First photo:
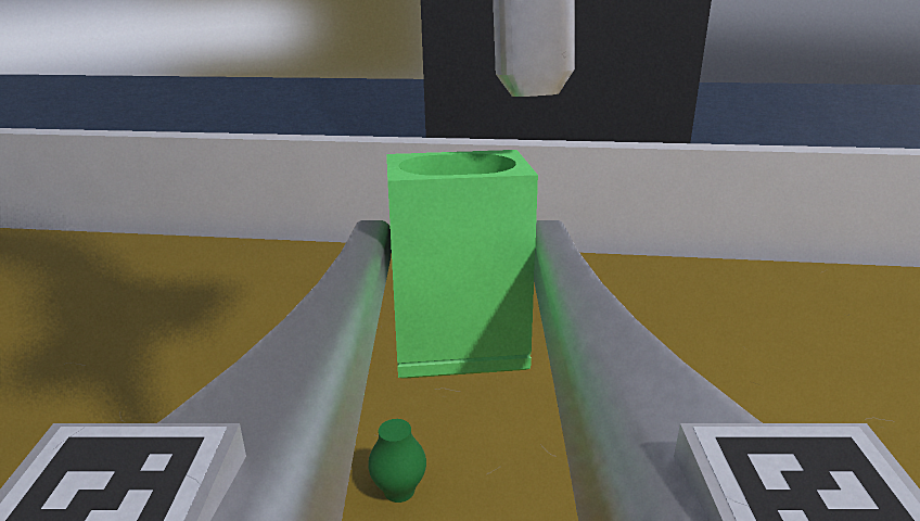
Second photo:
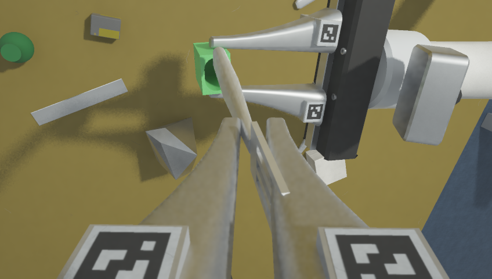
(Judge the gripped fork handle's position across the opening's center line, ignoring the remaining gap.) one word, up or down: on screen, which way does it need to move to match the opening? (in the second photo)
down

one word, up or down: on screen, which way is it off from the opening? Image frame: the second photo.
up

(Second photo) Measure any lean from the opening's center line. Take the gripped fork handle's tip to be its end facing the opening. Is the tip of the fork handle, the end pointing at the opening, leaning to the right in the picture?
Yes

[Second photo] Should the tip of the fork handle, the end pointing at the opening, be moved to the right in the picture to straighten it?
No

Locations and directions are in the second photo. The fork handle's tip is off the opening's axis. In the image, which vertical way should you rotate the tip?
Down
